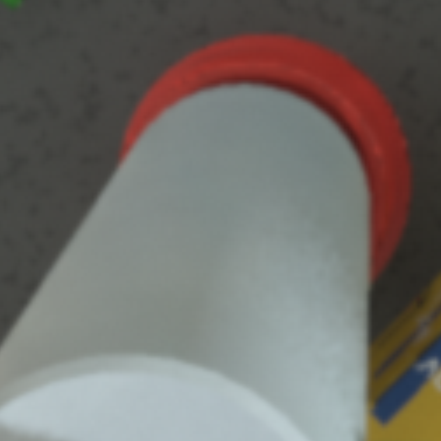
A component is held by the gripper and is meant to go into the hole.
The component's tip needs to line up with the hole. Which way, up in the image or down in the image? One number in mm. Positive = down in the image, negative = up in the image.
+0.1

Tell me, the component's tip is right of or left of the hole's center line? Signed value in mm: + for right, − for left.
0.0

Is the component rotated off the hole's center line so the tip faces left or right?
Left

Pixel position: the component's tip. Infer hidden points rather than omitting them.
(242, 210)

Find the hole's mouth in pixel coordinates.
(252, 197)

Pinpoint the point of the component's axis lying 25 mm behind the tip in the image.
(230, 250)

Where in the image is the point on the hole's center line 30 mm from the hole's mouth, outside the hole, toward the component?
(220, 241)

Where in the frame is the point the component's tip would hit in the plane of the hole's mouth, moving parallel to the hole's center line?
(252, 197)
